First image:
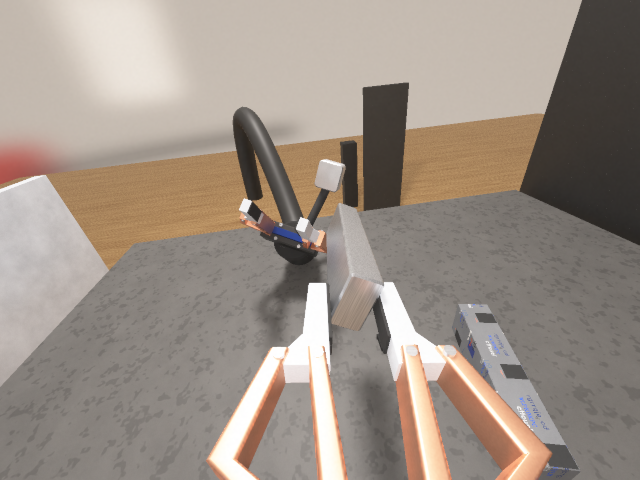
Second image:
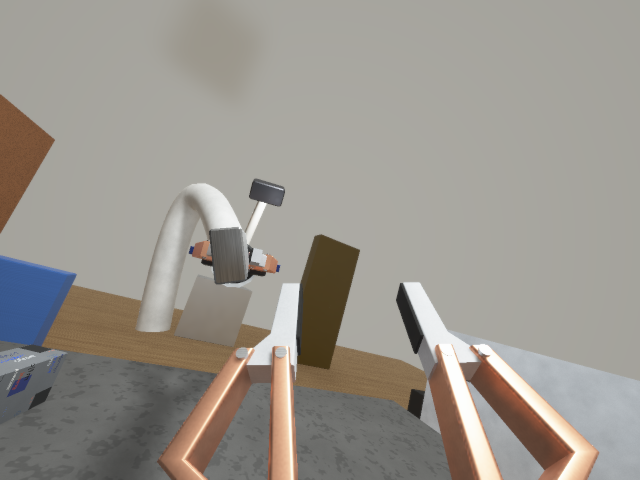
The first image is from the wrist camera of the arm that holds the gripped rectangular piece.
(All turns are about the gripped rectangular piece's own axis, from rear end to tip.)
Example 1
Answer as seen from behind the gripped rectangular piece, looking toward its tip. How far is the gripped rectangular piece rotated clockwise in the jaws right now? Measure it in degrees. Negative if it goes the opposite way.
+20
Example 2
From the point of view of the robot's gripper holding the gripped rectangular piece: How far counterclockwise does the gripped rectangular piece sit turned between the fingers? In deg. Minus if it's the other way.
-20
